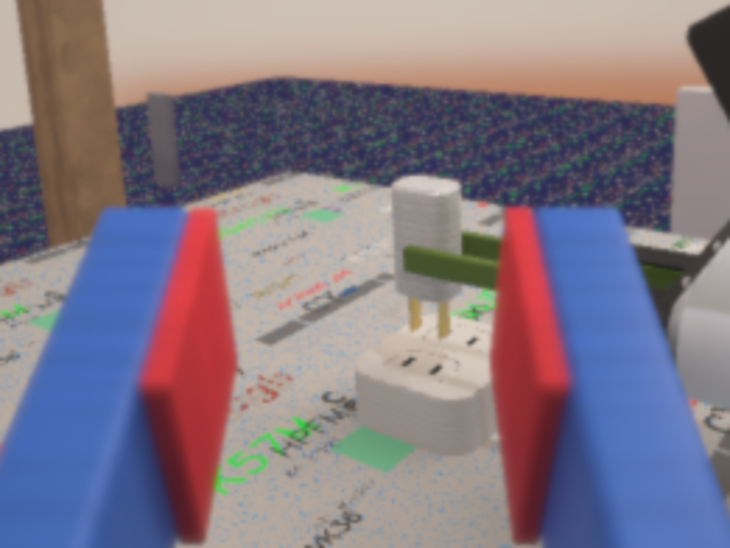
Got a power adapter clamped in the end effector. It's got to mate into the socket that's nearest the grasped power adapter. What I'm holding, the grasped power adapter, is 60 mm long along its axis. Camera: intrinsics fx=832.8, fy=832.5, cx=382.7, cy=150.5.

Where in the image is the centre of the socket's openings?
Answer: [422, 365]
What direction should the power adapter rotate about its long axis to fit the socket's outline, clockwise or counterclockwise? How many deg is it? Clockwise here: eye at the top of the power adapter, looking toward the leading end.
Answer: Hard to tell from this view: probably between 17° clockwise and 19° counterclockwise. I'd look again from closer, or from another side.
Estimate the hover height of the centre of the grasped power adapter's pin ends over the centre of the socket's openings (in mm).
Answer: 13.4
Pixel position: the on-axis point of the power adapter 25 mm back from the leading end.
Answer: [428, 271]
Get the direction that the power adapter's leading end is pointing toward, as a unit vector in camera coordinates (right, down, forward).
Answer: [0.04, 0.97, 0.23]
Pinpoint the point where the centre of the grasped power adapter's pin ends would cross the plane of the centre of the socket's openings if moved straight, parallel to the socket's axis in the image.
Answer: [430, 365]
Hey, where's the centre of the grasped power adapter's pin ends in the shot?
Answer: [429, 333]
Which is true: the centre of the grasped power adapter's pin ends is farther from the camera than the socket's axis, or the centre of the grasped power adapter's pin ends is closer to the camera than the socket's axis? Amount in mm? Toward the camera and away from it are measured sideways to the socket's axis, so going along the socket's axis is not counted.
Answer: Can't tell exactly from this view: somewhere between 7.0 mm closer and 3.0 mm farther. A closer look or another angle would help.
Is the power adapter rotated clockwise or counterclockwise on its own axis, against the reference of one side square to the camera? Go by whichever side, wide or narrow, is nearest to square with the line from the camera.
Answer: Clockwise
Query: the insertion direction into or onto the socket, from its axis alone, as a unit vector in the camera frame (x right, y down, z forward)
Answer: [0.04, 0.97, 0.23]
